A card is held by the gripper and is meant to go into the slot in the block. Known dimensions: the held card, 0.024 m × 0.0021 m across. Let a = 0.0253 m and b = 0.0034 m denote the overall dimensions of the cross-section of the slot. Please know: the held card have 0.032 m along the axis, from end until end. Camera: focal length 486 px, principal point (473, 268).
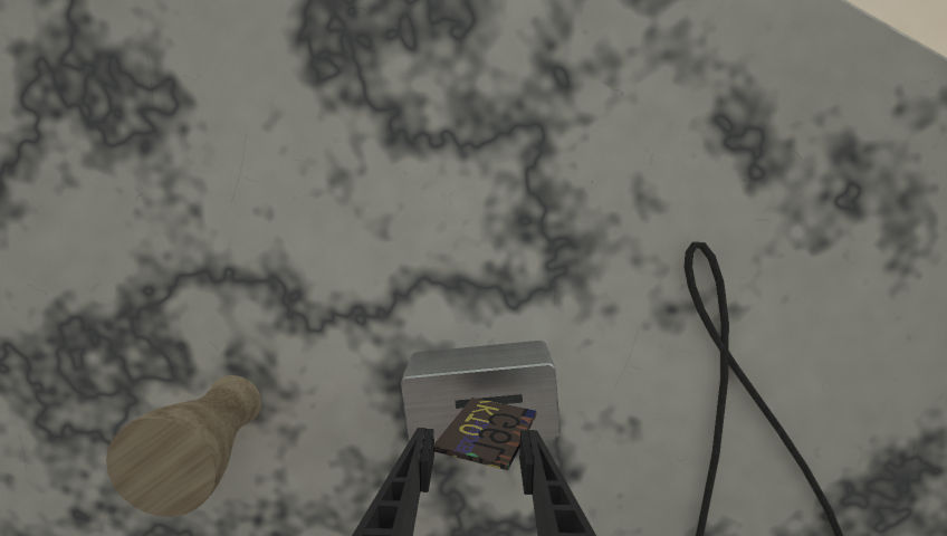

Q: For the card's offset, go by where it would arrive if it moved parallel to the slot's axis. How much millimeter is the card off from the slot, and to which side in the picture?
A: 5 mm to the right
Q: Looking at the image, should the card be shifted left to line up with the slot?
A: Yes
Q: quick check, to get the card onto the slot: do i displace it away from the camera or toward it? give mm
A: away from the camera, 2 mm
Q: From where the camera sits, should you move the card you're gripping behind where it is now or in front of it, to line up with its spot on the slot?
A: Behind
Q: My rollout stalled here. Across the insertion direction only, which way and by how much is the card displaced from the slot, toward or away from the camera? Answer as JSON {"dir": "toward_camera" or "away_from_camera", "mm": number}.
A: {"dir": "toward_camera", "mm": 2}
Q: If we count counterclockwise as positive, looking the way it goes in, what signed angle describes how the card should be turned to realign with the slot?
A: 7°
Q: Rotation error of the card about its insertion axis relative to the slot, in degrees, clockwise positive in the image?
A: +7
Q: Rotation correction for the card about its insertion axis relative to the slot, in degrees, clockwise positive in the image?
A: -7
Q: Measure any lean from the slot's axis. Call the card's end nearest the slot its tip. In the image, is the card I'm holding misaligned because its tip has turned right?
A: Yes
